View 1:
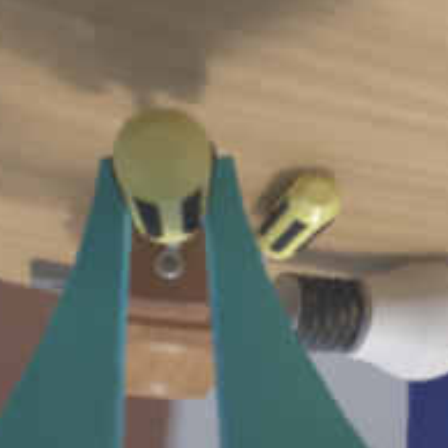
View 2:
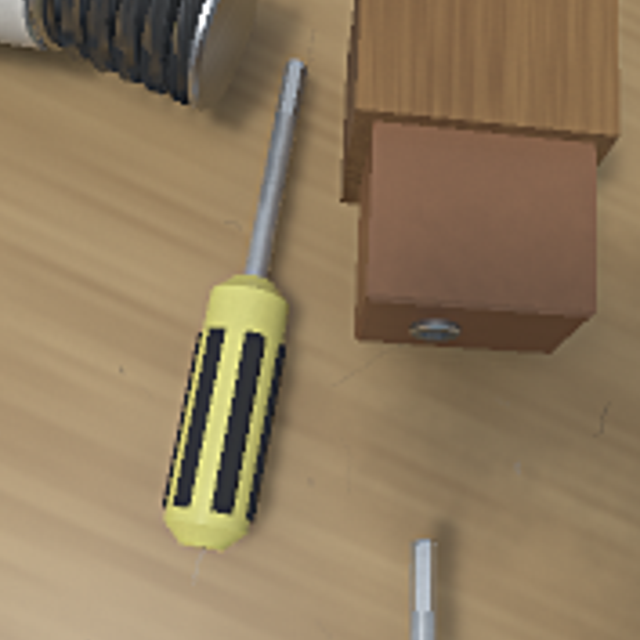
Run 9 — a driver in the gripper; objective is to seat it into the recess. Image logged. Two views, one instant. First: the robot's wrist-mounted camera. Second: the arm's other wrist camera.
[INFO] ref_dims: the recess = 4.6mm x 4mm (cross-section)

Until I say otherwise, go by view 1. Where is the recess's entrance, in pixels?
x=169, y=263
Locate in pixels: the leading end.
x=173, y=242
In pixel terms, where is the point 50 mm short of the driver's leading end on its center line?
x=167, y=198
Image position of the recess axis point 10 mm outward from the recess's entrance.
x=169, y=254
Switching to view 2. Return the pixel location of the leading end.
x=423, y=541
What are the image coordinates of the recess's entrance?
x=435, y=335
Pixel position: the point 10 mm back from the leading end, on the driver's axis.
x=422, y=612
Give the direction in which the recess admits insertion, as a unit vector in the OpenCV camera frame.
[0.03, -0.98, 0.19]
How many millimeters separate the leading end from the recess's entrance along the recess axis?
31.0 mm
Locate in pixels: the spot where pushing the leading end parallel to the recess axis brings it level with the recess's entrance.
x=428, y=330
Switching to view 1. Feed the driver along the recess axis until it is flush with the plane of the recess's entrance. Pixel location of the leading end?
x=173, y=271
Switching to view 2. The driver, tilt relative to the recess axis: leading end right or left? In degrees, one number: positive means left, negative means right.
+1
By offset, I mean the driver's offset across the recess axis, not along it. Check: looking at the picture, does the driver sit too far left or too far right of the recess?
Too far left
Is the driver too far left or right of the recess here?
left
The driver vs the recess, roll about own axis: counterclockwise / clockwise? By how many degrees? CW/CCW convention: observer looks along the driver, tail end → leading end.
Can't tell exactly from this view: somewhere between 14° clockwise and 25° counterclockwise. A closer look or another angle would help.
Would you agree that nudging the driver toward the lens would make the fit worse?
Yes
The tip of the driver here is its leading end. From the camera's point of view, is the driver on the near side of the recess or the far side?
The near side.
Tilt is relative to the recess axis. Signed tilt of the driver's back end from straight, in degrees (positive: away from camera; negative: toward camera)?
-6°
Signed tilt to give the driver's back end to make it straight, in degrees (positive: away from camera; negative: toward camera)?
+6°
